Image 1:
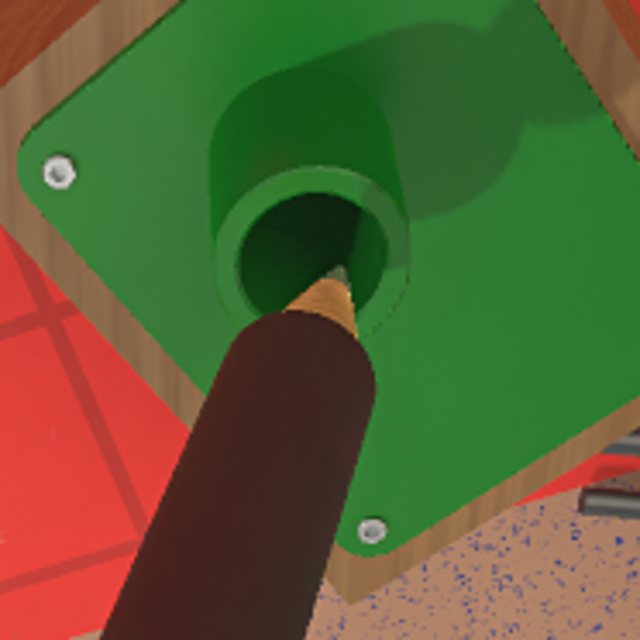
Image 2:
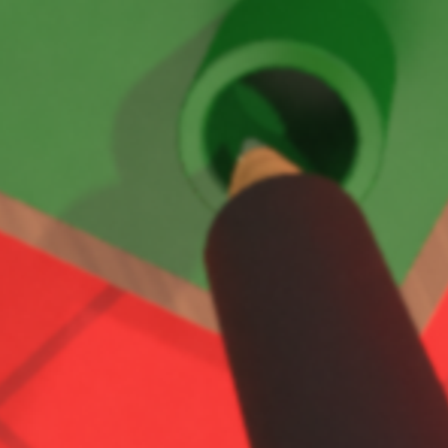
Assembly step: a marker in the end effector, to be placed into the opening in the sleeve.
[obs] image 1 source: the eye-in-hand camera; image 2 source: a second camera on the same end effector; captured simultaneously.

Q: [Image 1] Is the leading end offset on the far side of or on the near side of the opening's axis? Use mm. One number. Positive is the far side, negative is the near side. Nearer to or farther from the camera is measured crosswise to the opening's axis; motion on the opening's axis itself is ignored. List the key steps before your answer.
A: Image 1: leading end at (339, 273), opening at (312, 265)
Image 2: leading end at (251, 145), opening at (280, 141)
Let g be the gap along the axis, d the offset away from image 1's camera, and s the offset to the right in image 1
s ≈ 2.9 mm
In image 1 it looks 1.3 mm out along the axis: 0.47 g + 0.88 d - 0.01 s = 1.3
In image 2 it looks 1.4 mm out along the axis: 0.36 g - 0.58 d + 0.73 s = 1.4
Solving: g = 0.2 mm, d = 1.4 mm
Answer: 1.4
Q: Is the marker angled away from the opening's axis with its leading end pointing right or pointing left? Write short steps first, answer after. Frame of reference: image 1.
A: Leading end at (339, 273)
50 mm back along its center line: (262, 481)
If it were straight, that would be at (374, 532)
The difference has a component of 103.3 px left
At about 10.55 px/mm, that's 103.3 / 10.55 = 9.8 mm
Its tail end leans asin(9.8 / 50) = 11° that way, so its leading end points right
Answer: right
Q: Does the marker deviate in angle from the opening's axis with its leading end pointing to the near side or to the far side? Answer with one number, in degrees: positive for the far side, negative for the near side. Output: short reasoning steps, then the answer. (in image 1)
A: Leading end at (339, 273)
50 mm back along its center line: (262, 481)
If it were straight, that would be at (374, 532)
The difference has a component of 59.8 px to the near side
At about 8.8 px/mm, that's 59.8 / 8.8 = 6.8 mm
Its tail end leans asin(6.8 / 50) = 8° that way, so its leading end points to the far side
Answer: 8
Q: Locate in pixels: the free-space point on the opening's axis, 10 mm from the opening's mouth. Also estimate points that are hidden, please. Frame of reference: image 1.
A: (317, 310)
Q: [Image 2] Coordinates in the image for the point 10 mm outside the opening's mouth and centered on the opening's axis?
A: (269, 174)
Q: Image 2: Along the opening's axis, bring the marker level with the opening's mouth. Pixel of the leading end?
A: (251, 144)
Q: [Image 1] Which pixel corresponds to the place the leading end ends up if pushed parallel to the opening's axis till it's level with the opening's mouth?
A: (338, 272)
